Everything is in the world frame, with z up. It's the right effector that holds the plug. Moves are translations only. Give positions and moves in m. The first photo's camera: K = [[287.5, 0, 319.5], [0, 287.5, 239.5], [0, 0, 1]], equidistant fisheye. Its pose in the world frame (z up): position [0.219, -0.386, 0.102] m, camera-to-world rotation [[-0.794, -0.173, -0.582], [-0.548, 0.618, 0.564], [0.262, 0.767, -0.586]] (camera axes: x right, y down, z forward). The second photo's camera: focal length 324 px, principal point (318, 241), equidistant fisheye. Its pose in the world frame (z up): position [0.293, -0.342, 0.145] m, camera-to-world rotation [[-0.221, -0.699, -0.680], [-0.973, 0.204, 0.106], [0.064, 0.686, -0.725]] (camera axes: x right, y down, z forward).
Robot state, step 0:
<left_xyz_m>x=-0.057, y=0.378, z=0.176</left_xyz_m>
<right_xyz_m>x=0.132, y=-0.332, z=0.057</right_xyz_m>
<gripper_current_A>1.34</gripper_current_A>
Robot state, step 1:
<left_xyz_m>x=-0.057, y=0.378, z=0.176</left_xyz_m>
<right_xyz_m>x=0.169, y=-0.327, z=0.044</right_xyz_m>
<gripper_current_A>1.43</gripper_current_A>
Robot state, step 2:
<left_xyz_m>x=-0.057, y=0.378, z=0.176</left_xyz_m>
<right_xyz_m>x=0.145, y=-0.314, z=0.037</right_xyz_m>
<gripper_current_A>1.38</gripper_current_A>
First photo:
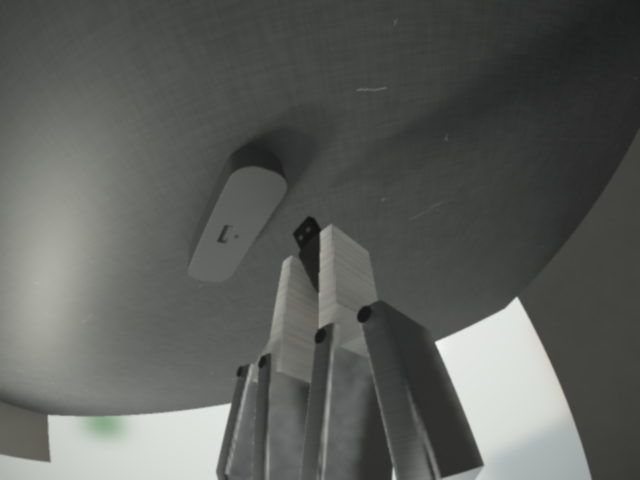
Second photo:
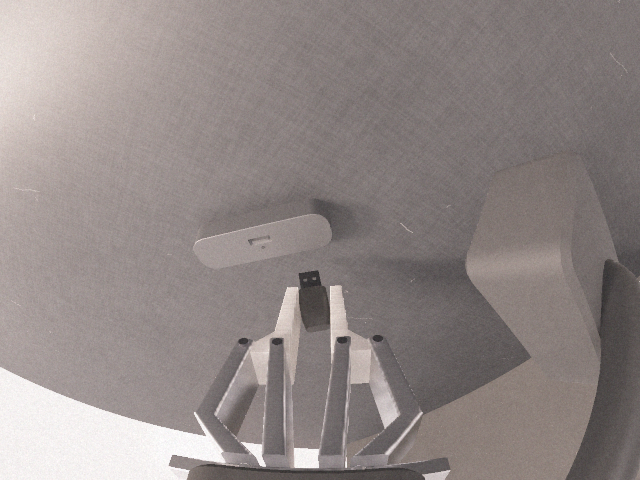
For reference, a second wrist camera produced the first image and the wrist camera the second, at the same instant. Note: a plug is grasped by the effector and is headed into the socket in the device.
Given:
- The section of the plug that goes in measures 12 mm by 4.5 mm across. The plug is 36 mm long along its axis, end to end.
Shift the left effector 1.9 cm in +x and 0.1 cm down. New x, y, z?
x=-0.038, y=0.378, z=0.175

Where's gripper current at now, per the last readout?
1.38 A
